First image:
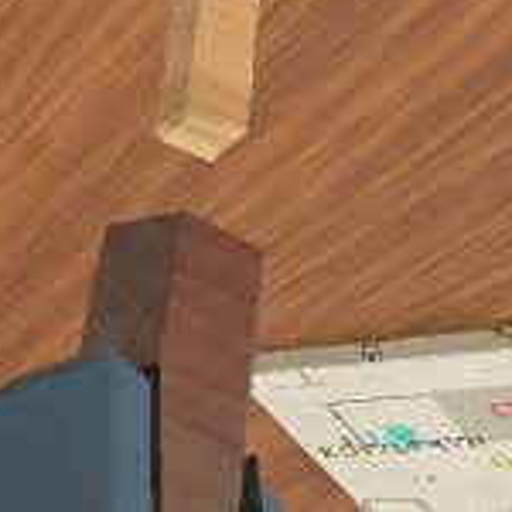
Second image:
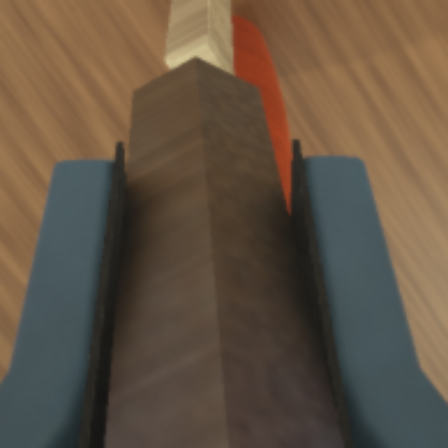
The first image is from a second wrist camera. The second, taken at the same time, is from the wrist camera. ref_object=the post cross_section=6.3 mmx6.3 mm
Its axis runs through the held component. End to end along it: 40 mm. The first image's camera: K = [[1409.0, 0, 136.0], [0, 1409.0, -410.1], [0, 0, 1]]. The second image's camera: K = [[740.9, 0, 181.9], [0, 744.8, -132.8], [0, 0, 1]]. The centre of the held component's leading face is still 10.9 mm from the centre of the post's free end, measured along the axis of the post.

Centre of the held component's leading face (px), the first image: (184, 260)
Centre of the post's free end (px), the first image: (199, 138)
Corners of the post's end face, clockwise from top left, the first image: (159, 140), (188, 114), (240, 137), (210, 162)
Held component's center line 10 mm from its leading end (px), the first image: (165, 383)
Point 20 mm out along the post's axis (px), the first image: (172, 374)
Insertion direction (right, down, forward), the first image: [0.14, -0.61, 0.78]
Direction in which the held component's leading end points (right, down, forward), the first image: [0.18, -0.56, 0.81]
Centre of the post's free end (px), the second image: (199, 69)
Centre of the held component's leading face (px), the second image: (196, 120)
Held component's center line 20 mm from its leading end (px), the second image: (207, 265)
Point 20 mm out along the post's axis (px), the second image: (194, 177)
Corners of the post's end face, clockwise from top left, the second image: (168, 61), (206, 41), (229, 76), (191, 96)
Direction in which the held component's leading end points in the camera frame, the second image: [-0.02, -0.23, 0.97]
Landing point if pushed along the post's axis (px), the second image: (198, 68)
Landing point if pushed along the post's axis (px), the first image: (198, 139)
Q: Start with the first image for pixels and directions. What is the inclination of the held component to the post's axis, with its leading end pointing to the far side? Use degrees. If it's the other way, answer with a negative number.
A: 3
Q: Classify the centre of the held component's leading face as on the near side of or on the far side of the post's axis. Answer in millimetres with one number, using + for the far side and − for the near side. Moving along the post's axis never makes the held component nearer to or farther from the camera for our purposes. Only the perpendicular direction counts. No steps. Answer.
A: 0
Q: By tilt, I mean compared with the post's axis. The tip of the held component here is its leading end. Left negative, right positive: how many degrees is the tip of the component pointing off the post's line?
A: 2°
